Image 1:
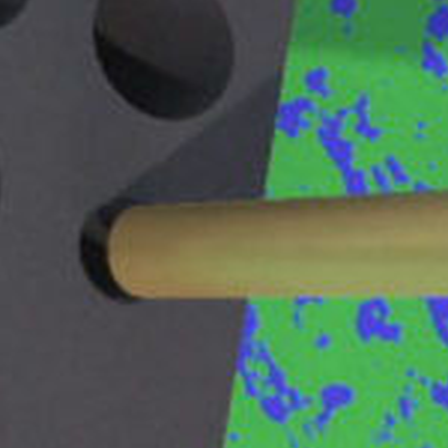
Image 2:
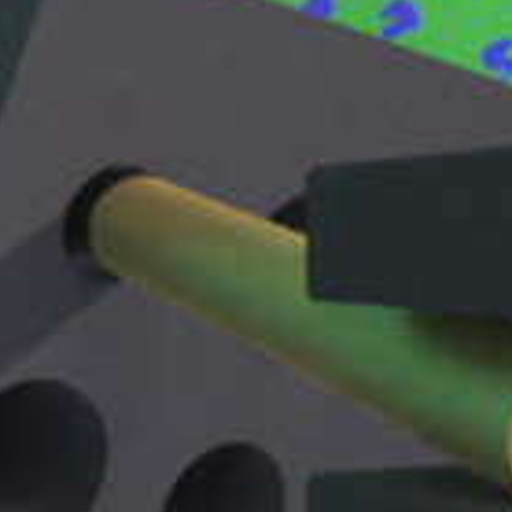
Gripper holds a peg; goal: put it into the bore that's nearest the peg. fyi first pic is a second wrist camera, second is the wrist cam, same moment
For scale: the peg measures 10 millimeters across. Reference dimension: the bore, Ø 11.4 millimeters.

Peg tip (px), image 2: x=140, y=228
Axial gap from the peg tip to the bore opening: 4 mm
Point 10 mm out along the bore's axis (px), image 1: x=171, y=238
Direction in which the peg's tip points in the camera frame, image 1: [-0.62, 0.11, 0.78]
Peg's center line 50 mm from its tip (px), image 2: x=390, y=344

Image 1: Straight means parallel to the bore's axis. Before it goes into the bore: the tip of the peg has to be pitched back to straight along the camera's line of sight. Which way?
Away from the lens

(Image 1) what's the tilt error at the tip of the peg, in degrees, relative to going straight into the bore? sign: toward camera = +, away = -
+15°

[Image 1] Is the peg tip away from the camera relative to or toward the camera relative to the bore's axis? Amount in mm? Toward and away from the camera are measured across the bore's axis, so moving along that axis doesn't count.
0 mm

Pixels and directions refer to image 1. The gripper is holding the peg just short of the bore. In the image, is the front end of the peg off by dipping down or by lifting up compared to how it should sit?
up

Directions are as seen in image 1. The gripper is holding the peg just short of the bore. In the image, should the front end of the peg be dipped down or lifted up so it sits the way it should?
down
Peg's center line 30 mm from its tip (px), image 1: x=367, y=245
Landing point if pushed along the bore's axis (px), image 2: x=117, y=218
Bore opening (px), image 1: x=125, y=250
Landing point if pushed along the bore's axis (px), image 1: x=123, y=255
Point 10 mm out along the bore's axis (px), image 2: x=178, y=252
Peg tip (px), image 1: x=139, y=251
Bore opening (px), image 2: x=114, y=224

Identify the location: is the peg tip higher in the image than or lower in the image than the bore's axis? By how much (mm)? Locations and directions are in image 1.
Lower, 1 mm

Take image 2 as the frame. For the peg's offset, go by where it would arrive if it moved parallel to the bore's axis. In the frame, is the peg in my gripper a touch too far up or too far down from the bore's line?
up
